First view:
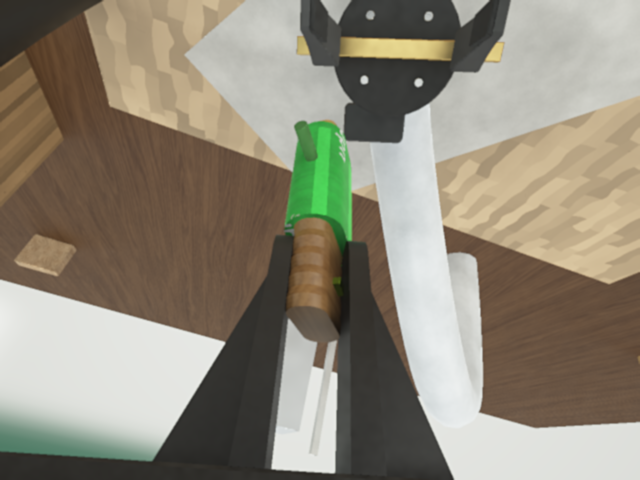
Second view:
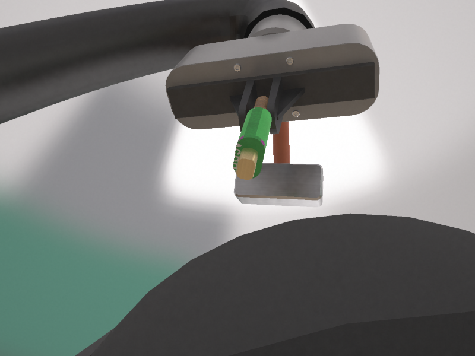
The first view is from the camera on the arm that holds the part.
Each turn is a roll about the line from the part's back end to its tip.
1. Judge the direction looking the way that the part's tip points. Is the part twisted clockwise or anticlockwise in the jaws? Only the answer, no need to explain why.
Anticlockwise
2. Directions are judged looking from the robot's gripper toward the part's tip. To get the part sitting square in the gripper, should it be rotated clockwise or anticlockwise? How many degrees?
Clockwise, 19 degrees
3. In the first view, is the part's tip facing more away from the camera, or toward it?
Away
